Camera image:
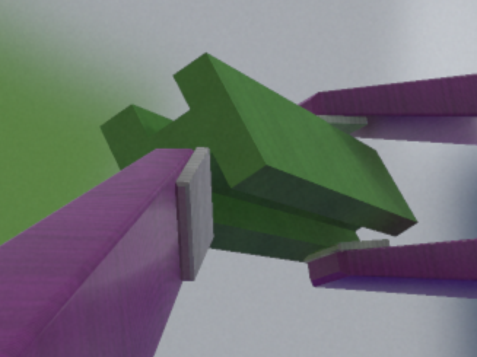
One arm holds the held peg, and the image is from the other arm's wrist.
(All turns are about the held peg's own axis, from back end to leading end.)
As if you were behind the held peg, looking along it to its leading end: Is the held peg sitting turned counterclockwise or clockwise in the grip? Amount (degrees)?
20 degrees clockwise

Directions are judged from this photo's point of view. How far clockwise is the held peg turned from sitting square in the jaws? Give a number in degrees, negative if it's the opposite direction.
-20
